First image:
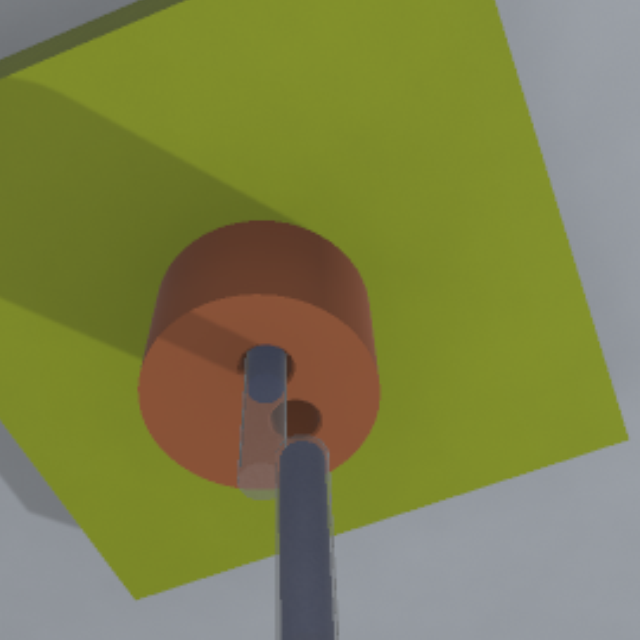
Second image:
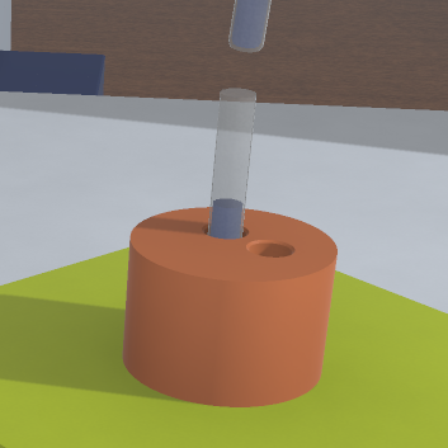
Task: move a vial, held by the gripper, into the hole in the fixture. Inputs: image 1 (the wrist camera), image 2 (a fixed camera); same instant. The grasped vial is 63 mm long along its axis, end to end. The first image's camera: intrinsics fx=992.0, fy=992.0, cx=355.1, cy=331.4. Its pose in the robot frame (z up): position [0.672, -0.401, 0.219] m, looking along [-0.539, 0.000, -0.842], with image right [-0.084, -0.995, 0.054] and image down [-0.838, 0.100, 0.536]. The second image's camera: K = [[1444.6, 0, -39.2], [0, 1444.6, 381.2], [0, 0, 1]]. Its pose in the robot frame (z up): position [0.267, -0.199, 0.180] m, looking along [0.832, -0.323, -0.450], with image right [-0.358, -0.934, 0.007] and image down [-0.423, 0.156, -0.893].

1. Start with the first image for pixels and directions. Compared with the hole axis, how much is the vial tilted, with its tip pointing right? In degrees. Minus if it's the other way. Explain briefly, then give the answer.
Tip at x=302, y=451
30 mm back along its center line: x=306, y=611
If it were straight, that would be at x=304, y=592
The difference has a component of 2.5 px right
At about 7.35 px/mm, that's 2.5 / 7.35 = 0.3 mm
Its back end leans asin(0.3 / 30) = 1° that way, so its tip points left
Final answer: -1
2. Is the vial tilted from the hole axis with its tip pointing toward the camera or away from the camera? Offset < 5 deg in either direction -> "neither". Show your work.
Tip at x=302, y=451
30 mm back along its center line: x=306, y=611
If it were straight, that would be at x=304, y=592
The difference has a component of 20.3 px away from the camera
At about 5.12 px/mm, that's 20.3 / 5.12 = 4.0 mm
Its back end leans asin(4.0 / 30) = 8° that way, so its tip points toward the camera
Final answer: Toward
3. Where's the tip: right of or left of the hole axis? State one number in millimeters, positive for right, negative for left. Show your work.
Tip at x=302, y=451, hole at x=295, y=421
Gap along the axis ≈ 42.5 mm
Pushed straight in, it lands at x=300, y=313
Its miss has a component of 6.2 px right
Scale that way ≈ 4.92 px/mm
Offset = 6.2 / 4.92 = 1.3 mm
Final answer: 1.3
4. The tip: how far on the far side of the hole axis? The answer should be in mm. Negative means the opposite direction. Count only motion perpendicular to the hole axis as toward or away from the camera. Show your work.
The first image: tip at x=302, y=451, hole at x=295, y=421
The second image: tip at x=245, y=46, hole at x=270, y=248
Let g be the gap along the axis, d the offset away from the first image's camera, and s the offset to the right in the first image
s ≈ 1.3 mm
In the first image it looks 4.8 mm out along the axis: 0.61 g + 0.79 d = 4.8
In the second image it looks 48.3 mm out along the axis: 0.93 g - 0.32 d + 0.17 s = 48.3
Solving: g = 42.5 mm, d = -26.7 mm
Final answer: -26.7
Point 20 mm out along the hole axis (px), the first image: x=295, y=484
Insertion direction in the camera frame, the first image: [-0.05, -0.54, 0.84]
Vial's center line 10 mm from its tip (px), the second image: x=252, y=6
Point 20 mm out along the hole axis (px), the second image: x=279, y=169
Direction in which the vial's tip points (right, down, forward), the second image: [-0.05, 0.83, 0.56]
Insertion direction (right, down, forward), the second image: [-0.01, 0.89, 0.45]
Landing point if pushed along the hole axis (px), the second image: x=229, y=210
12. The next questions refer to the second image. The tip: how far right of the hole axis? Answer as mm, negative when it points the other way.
-10.9
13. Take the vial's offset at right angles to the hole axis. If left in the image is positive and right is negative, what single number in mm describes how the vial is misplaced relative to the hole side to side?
+10.9 mm
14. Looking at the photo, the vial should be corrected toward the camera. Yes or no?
Yes
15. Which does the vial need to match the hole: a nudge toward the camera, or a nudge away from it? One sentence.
It needs a nudge toward the camera.
